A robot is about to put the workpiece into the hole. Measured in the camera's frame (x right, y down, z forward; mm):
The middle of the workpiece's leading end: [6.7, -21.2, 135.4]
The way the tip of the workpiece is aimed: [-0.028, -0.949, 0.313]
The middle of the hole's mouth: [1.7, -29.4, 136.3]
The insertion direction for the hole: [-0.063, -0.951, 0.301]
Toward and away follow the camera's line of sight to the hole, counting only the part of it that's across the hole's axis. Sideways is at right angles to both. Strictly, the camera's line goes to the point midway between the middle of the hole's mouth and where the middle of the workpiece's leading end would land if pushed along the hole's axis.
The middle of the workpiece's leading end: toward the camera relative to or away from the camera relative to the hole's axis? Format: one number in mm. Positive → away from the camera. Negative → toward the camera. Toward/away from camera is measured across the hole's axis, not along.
+1.9
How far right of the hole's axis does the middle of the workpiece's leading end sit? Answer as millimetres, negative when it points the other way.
+4.3
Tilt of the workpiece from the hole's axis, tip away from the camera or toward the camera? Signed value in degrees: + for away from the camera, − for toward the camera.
+1
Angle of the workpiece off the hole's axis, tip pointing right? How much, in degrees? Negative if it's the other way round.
+2
